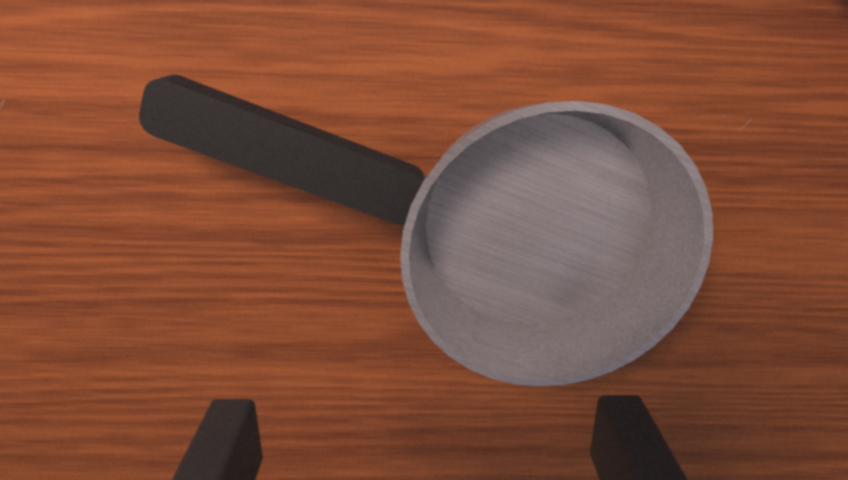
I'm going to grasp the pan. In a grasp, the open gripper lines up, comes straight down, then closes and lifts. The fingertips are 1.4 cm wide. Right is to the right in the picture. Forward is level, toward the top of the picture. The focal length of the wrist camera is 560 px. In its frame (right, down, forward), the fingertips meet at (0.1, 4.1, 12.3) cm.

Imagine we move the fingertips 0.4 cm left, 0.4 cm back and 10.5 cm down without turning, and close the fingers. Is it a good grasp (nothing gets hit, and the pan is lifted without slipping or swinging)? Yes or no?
No

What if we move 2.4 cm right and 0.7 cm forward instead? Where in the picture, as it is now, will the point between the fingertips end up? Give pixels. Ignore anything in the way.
(537, 400)

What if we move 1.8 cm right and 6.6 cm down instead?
(478, 286)

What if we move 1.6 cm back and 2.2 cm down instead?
(425, 418)
